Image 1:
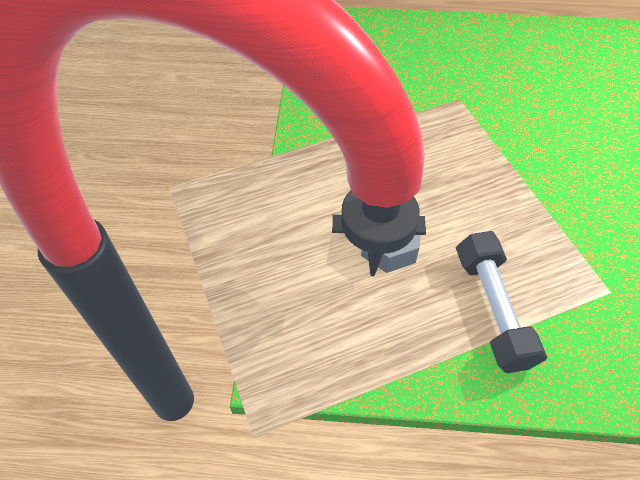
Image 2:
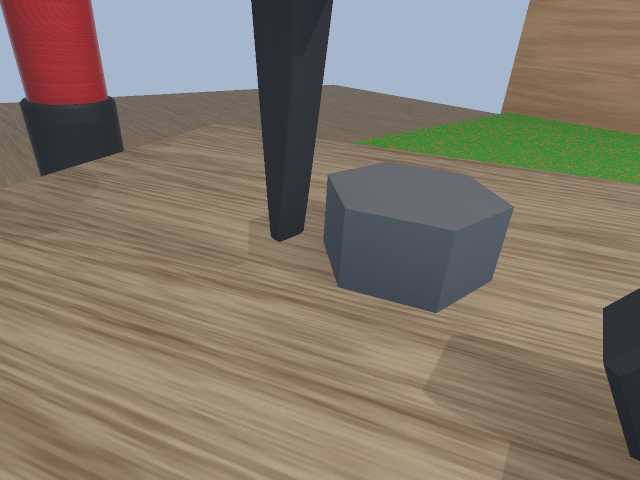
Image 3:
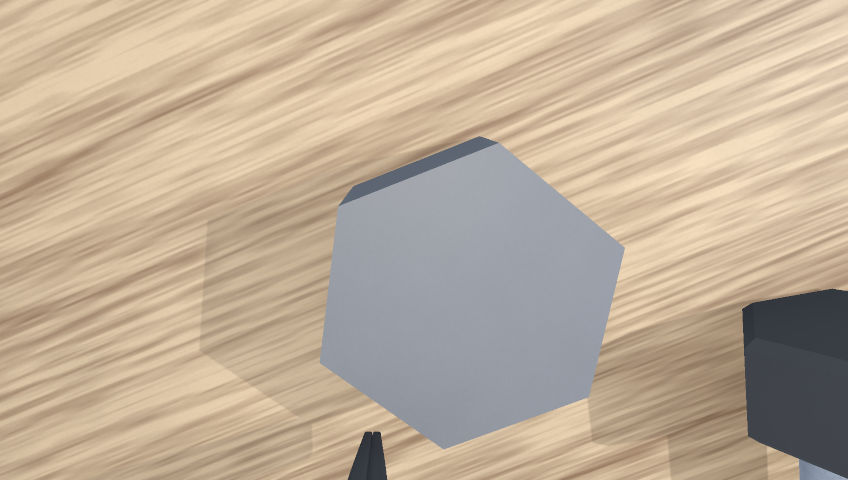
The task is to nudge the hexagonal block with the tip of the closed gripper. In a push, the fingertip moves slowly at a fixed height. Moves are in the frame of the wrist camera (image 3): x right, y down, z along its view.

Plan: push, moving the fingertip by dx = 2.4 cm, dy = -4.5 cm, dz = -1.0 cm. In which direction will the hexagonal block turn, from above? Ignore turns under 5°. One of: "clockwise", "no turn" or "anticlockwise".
no turn
